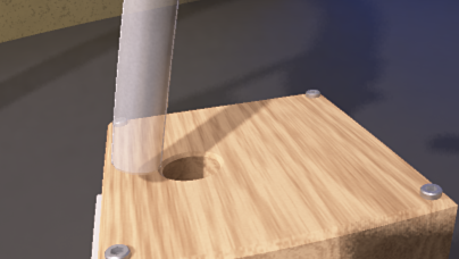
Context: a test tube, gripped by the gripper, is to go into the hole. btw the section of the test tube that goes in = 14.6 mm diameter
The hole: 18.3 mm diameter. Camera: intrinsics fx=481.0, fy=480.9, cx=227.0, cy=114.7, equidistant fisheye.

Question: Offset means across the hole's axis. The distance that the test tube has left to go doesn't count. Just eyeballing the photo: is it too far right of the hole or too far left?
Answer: It's too far left.

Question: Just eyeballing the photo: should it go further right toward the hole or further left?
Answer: It should go further right.

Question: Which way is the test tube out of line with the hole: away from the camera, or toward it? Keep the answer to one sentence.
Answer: It is out of line toward the camera.

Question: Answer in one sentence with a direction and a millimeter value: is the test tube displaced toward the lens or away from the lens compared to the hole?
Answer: It is displaced 9 mm toward the lens.

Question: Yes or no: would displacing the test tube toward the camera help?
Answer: No

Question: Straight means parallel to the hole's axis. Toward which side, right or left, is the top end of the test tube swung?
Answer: right

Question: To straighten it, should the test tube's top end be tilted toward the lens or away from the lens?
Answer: Toward the lens, 3 degrees.

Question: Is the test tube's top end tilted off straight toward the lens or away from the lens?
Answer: Away from the lens, 3 degrees.

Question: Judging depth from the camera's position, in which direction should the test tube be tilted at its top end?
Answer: Toward the camera's position
